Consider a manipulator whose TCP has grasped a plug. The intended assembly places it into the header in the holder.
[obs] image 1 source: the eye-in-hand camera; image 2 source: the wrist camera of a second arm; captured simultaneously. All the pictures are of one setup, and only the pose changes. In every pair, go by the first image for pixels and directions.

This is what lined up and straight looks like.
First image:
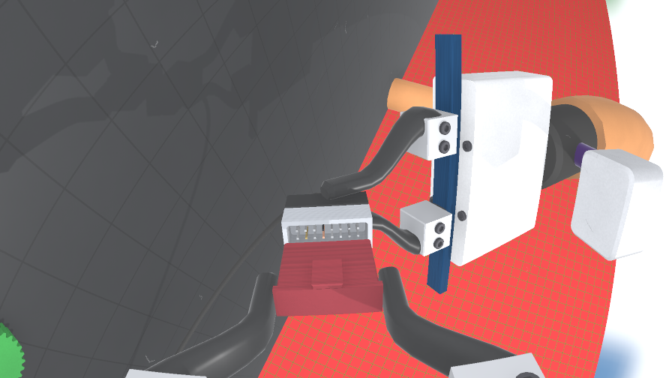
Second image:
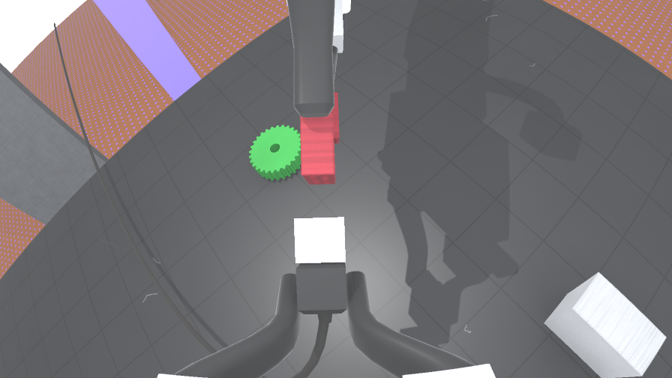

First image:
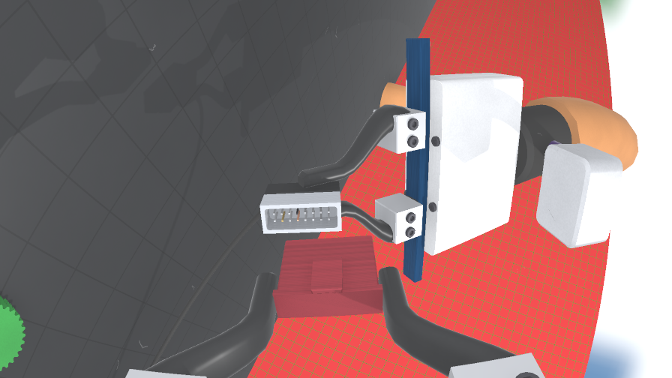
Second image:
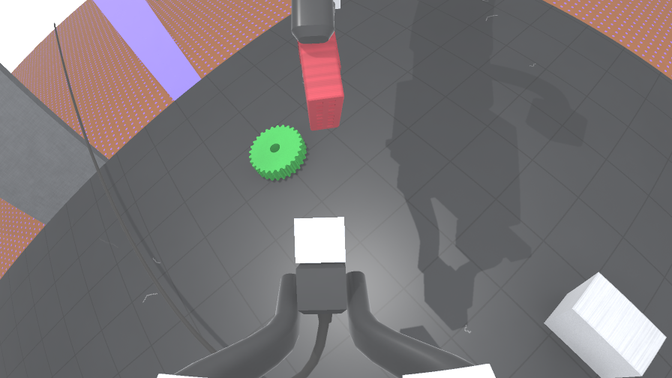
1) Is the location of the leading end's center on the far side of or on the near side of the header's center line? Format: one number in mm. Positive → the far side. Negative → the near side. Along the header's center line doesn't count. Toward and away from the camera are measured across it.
-3.3

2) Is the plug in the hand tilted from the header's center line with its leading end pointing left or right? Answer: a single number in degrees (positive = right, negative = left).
1

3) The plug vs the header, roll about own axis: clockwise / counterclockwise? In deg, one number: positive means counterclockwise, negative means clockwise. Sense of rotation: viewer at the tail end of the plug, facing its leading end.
2

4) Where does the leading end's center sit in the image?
(329, 248)

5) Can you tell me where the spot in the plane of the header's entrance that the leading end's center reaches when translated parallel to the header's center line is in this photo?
(328, 212)

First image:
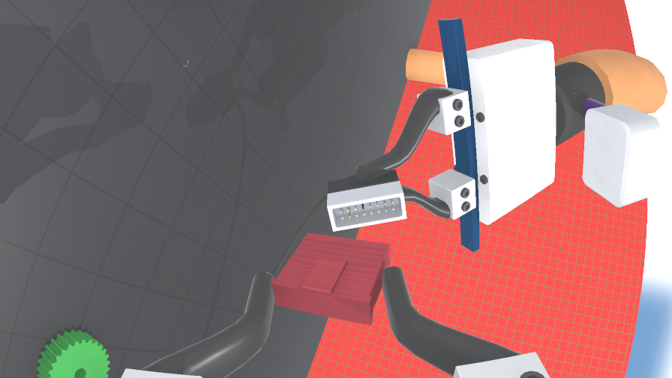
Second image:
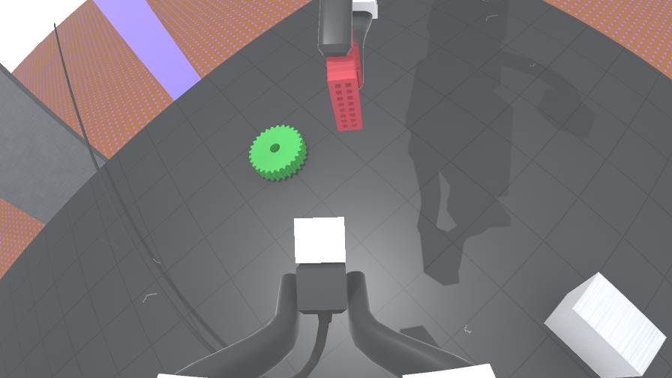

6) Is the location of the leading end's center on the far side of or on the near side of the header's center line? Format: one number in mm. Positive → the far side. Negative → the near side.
-7.8

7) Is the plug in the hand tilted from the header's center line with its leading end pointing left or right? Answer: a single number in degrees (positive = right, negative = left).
20

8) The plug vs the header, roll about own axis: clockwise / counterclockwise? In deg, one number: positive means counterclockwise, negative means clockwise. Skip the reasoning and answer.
-6

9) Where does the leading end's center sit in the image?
(348, 248)

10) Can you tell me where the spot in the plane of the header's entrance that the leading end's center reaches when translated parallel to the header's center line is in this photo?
(345, 197)
